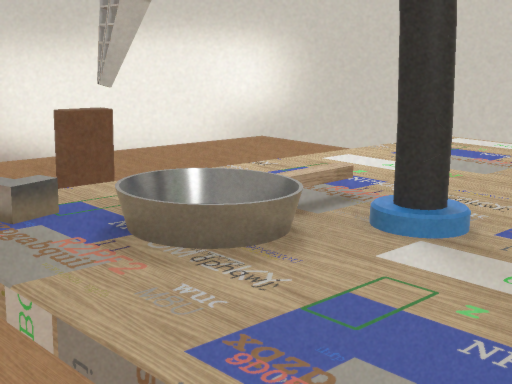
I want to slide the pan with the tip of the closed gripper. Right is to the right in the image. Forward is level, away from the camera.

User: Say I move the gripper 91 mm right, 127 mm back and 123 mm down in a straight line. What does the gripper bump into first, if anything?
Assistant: The pan
